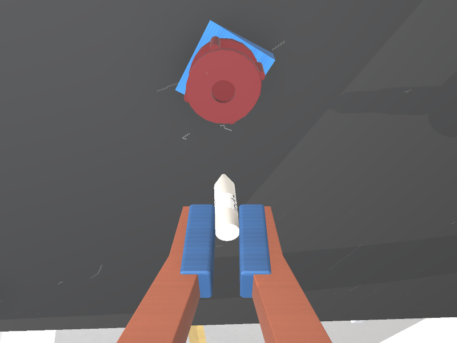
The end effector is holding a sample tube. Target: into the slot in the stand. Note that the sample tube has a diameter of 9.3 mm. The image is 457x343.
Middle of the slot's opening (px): [223, 91]
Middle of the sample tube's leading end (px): [223, 176]
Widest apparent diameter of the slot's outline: 24 px
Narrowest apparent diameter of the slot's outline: 23 px
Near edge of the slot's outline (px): [223, 80]
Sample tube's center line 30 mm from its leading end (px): [226, 221]
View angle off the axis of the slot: 24°
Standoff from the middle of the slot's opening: 37 mm
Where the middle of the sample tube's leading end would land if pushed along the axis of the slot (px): [223, 134]
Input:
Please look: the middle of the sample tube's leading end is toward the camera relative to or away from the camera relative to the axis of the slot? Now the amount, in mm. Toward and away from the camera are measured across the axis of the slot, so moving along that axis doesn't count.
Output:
Away, 25 mm
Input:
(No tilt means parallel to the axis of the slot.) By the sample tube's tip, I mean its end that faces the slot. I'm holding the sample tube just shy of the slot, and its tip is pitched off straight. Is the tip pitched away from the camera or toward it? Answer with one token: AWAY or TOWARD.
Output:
AWAY
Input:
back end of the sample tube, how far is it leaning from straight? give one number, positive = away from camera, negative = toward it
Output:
-2°
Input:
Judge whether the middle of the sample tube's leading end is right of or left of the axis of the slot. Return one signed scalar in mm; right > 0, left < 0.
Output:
1
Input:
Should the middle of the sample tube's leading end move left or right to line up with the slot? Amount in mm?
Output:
Left, 1 mm
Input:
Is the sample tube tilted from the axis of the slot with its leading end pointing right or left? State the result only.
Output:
Left
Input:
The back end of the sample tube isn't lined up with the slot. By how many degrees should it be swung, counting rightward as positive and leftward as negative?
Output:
-3°
